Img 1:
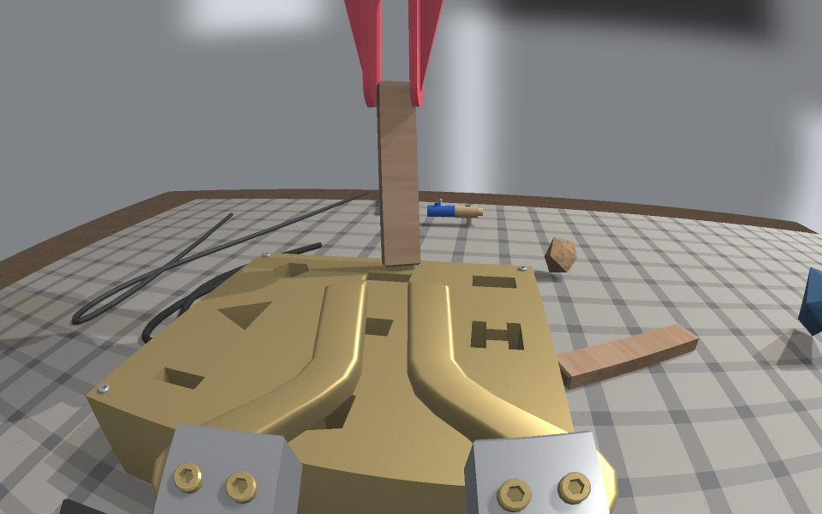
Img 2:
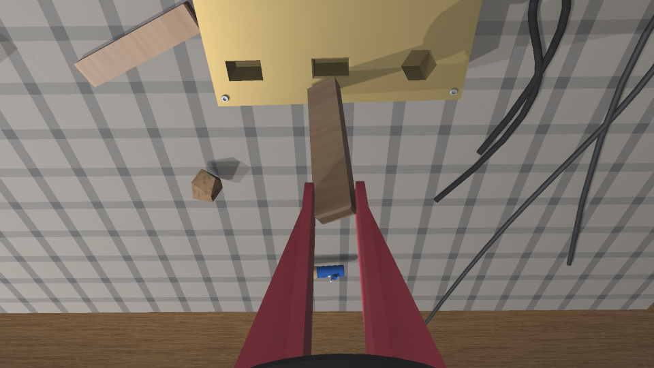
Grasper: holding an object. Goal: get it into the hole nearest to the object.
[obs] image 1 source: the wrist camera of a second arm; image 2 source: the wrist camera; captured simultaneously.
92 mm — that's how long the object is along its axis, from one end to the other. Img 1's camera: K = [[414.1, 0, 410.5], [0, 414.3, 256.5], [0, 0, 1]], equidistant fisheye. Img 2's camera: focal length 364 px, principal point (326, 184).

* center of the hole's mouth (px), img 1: (387, 275)
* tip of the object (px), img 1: (401, 265)
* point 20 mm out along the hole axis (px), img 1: (386, 236)
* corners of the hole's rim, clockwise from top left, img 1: (369, 270), (410, 272), (406, 281), (363, 278)
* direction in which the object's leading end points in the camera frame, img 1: [0.03, 0.99, 0.12]
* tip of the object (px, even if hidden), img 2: (323, 86)
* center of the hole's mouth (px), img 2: (331, 68)
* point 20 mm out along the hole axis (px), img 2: (331, 82)
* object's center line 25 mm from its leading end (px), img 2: (326, 114)
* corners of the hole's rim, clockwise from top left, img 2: (313, 60), (348, 58), (348, 76), (314, 77)
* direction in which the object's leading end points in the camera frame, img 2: [-0.07, -0.79, 0.61]
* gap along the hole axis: 1.6 mm
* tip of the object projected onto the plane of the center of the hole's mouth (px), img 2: (323, 85)
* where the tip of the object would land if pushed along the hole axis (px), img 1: (401, 268)

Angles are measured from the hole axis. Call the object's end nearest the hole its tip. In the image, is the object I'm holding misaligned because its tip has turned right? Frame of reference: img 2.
No

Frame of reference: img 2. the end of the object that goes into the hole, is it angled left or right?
left

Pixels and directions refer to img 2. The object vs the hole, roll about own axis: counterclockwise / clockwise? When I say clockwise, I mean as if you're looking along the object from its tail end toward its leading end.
counterclockwise

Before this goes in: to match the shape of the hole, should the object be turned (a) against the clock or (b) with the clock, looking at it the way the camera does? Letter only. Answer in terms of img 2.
b

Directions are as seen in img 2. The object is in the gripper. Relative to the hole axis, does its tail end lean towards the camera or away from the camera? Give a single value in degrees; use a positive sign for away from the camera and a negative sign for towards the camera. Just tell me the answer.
13

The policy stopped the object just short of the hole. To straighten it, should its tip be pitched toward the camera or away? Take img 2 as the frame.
Its tip should be pitched away from the camera.

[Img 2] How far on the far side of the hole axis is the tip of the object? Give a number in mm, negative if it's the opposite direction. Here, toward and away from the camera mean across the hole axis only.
10.5

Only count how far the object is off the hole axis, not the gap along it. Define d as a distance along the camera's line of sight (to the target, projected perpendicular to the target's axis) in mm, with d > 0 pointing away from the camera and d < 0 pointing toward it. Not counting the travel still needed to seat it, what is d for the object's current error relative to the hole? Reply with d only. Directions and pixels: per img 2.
10.5

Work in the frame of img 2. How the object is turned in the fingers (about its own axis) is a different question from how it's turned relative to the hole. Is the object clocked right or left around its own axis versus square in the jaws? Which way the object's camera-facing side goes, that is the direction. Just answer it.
left
